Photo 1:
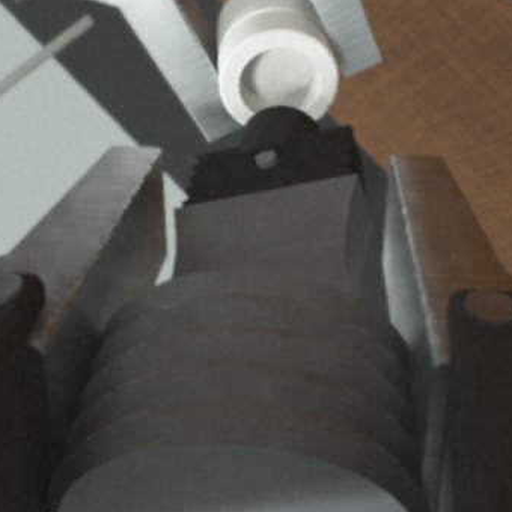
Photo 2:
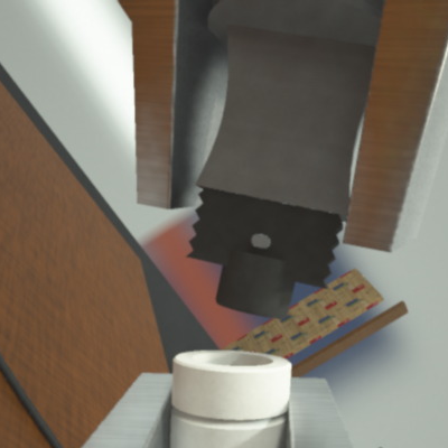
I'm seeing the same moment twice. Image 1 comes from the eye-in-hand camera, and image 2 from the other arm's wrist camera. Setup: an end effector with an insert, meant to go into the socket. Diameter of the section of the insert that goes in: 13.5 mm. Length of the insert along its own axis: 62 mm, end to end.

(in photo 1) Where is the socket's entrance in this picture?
(279,84)
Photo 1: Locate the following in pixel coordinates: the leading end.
(282,137)
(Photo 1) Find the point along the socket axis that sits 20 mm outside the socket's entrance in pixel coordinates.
(292,151)
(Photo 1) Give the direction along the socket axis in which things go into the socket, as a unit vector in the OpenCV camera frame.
[-0.13, -0.52, 0.84]
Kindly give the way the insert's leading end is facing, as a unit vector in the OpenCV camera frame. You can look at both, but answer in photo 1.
[0.04, -0.56, 0.83]
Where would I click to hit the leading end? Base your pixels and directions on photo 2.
(250,310)
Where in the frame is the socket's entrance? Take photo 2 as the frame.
(232,358)
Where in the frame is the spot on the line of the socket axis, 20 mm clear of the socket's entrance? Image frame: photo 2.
(238,243)
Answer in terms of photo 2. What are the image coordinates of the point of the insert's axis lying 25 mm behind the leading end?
(281,171)
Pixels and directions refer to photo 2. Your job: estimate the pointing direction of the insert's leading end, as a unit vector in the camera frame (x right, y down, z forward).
[-0.22, 0.96, 0.15]
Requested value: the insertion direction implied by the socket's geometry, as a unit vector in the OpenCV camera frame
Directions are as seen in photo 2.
[-0.05, 0.99, 0.12]
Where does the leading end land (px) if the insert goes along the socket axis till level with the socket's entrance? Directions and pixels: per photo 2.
(248,355)
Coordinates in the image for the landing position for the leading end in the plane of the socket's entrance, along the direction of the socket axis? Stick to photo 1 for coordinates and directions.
(277,111)
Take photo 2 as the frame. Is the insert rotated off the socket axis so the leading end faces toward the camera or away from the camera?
away
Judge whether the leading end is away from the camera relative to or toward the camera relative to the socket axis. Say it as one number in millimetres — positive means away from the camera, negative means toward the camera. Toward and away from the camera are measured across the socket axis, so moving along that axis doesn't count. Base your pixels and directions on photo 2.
5
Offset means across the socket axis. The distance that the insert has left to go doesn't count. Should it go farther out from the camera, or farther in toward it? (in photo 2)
Farther in toward the camera, 5 mm.
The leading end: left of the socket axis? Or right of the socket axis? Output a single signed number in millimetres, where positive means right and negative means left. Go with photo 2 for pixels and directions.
3
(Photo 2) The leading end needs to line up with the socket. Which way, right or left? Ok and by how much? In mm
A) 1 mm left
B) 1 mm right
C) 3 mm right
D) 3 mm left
D
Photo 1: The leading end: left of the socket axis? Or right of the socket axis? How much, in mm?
1 mm left
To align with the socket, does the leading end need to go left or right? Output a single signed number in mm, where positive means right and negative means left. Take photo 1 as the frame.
1
